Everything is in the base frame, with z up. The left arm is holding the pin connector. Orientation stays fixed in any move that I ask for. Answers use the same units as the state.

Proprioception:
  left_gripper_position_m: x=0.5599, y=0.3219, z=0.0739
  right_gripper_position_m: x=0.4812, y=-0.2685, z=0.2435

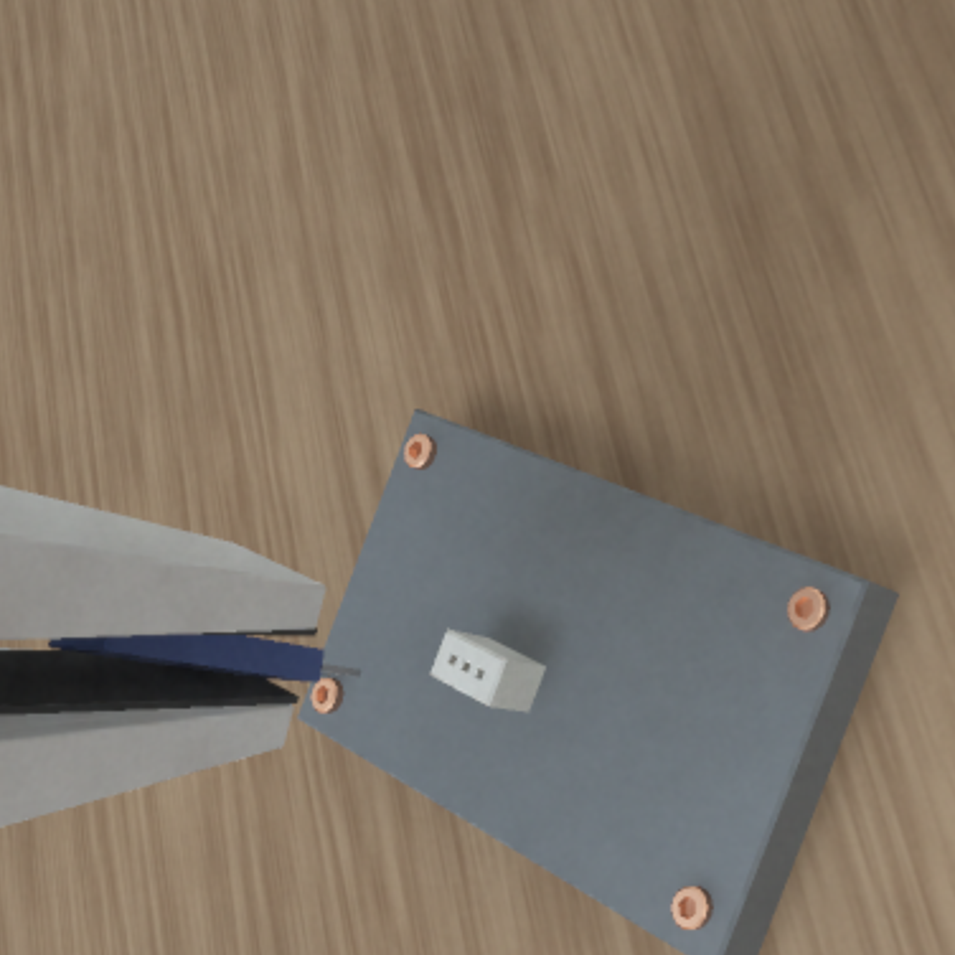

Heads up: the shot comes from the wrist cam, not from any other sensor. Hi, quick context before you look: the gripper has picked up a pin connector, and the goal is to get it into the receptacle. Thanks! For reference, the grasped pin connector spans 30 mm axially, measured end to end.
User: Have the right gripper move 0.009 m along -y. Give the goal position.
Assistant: x=0.4812, y=-0.2775, z=0.2435
